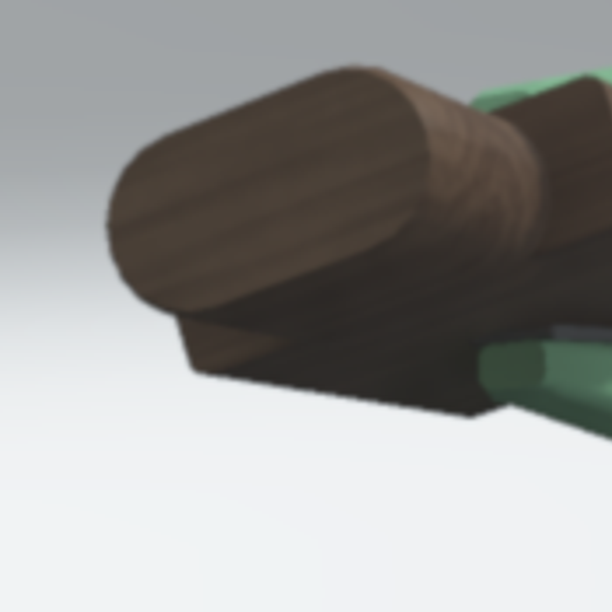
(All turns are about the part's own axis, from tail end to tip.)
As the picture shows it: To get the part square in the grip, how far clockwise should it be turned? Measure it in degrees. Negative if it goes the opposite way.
15
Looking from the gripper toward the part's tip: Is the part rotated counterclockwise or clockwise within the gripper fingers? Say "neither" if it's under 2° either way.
Clockwise
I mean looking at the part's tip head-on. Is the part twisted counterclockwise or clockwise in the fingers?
Counterclockwise
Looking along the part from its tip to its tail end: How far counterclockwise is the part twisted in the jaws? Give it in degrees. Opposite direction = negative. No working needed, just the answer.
15
